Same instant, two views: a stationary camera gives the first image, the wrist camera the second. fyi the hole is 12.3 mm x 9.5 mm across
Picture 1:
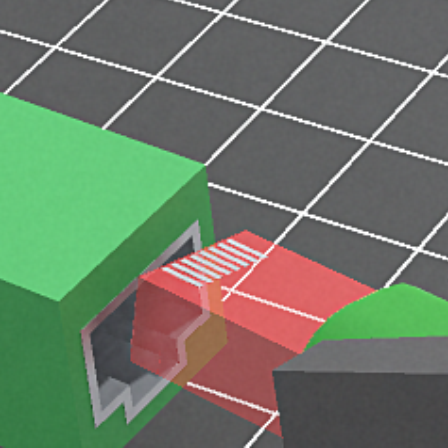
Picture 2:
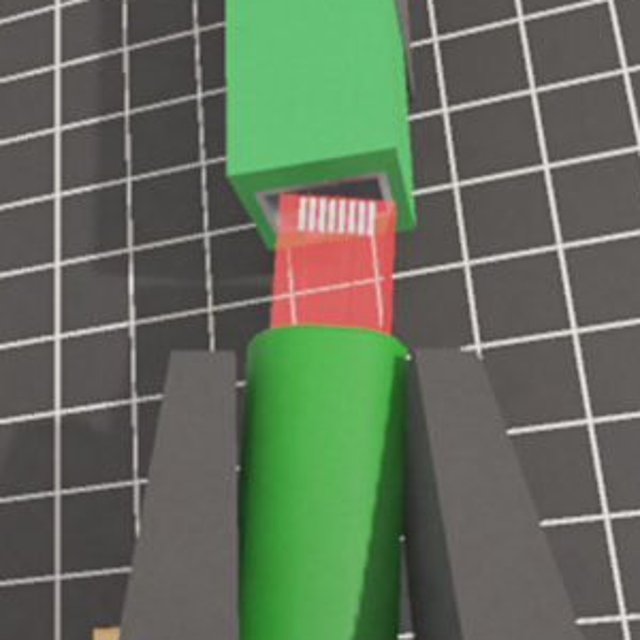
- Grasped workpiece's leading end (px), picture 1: [186, 293]
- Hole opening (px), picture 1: [146, 322]
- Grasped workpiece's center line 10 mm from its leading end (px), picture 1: [295, 345]
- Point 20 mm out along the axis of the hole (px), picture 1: [381, 413]
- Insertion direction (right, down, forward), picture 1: [-0.82, -0.24, 0.52]
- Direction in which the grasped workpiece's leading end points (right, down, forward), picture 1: [-0.77, -0.29, 0.57]
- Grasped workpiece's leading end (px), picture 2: [334, 212]
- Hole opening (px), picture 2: [326, 203]
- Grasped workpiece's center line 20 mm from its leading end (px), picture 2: [325, 394]
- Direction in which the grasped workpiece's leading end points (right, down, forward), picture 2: [0.07, -0.97, 0.25]
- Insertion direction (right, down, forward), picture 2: [-0.02, -0.96, 0.28]
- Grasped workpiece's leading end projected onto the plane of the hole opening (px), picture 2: [333, 188]
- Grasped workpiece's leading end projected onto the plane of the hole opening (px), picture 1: [153, 281]
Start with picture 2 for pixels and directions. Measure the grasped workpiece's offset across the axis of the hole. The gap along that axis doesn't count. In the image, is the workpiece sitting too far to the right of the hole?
Yes
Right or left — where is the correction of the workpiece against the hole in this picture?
Left
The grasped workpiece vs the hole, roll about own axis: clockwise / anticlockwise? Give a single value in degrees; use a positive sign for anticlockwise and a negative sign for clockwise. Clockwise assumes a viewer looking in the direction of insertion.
-16.8
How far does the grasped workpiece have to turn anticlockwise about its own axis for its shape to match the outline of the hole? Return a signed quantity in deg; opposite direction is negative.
+16.8
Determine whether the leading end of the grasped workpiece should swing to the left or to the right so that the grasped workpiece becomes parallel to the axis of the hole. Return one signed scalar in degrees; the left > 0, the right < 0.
+4.8
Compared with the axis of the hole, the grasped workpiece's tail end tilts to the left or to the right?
Left
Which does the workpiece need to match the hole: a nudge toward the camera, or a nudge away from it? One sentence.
It needs a nudge away from the camera.
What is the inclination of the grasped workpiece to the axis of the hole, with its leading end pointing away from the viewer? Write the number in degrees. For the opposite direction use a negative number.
-1.4
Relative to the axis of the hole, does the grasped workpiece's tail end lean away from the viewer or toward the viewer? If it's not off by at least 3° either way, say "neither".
neither
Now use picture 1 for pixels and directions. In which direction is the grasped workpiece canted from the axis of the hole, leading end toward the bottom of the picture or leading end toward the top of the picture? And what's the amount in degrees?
4.0° up
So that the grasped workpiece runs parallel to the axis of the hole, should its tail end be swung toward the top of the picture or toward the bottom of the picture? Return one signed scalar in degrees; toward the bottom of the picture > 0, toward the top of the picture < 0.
-4.0
